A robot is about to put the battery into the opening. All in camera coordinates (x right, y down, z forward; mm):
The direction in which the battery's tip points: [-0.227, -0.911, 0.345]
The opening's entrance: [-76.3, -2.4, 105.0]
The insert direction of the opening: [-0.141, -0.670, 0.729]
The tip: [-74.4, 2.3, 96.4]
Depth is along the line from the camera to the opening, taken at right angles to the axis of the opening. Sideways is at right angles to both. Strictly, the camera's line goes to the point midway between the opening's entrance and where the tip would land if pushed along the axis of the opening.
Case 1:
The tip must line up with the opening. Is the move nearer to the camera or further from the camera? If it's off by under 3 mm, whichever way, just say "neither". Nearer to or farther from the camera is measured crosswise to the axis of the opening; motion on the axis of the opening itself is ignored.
neither
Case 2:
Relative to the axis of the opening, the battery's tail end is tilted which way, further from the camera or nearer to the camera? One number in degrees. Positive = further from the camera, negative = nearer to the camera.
16
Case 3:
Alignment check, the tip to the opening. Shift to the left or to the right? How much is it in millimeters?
1 mm right
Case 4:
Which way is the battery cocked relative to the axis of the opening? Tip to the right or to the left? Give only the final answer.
left
